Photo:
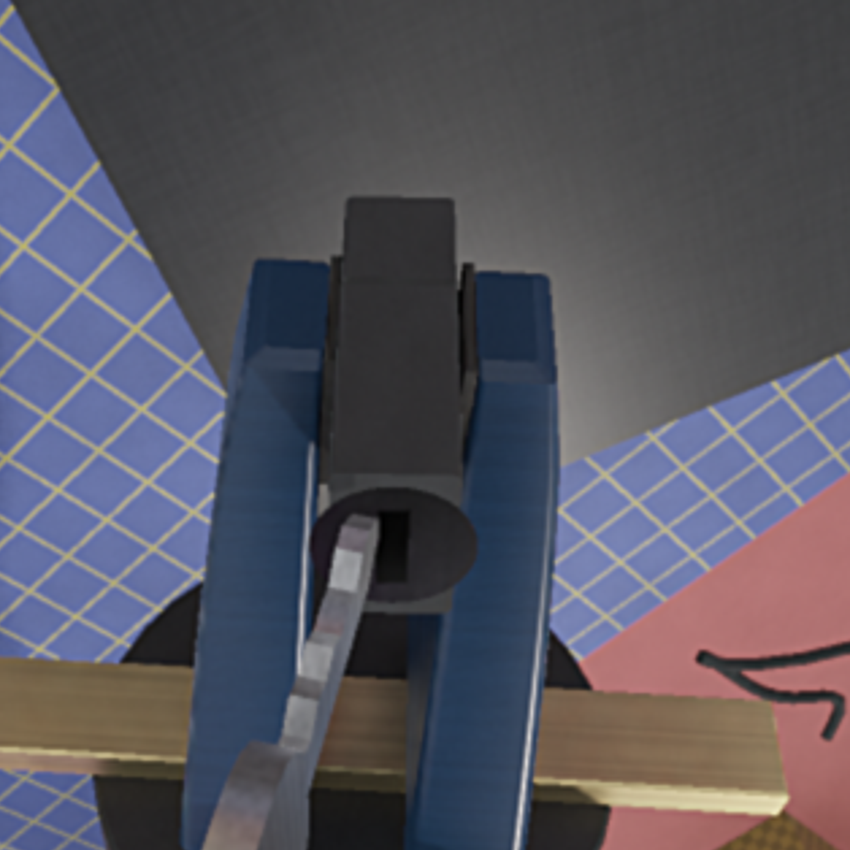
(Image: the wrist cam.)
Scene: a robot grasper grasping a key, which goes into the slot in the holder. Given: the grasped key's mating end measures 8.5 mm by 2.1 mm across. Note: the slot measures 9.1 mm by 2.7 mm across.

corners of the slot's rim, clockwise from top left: (377, 509), (410, 510), (407, 583), (376, 582)
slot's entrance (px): (392, 547)
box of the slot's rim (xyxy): [376, 509, 410, 583]
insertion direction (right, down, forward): [0.05, -0.78, 0.62]
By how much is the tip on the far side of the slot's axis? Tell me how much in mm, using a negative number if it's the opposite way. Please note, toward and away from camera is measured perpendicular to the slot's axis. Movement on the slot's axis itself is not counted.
-5
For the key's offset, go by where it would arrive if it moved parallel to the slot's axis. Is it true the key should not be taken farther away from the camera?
No
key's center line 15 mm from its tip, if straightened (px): (359, 672)
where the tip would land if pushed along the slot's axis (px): (365, 504)
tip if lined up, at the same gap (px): (392, 569)
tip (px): (364, 526)
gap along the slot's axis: 2 mm
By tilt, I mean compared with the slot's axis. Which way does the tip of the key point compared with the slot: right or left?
Right
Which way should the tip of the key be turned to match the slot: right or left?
Left
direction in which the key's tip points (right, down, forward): [0.26, -0.83, 0.50]
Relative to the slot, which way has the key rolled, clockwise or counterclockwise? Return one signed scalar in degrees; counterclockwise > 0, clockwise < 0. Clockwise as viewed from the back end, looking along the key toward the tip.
-1
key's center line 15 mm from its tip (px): (317, 681)
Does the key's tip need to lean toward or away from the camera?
It needs to lean away from the camera.
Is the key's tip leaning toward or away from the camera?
It's leaning toward the camera.
